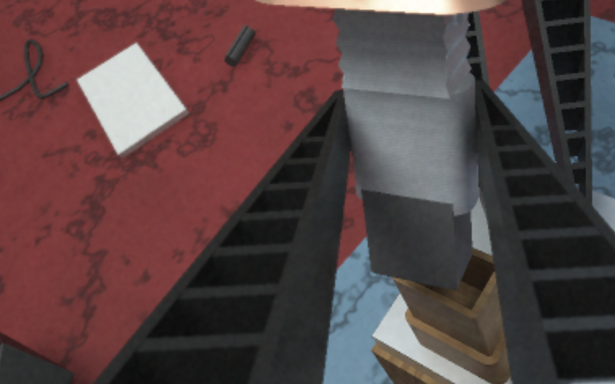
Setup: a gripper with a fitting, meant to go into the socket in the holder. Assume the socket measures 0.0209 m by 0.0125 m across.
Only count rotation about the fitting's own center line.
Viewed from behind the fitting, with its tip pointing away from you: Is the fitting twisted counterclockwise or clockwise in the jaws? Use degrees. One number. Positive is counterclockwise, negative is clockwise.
-21

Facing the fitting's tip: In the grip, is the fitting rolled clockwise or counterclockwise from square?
counterclockwise

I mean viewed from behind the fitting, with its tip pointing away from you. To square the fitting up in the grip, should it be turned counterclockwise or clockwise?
counterclockwise
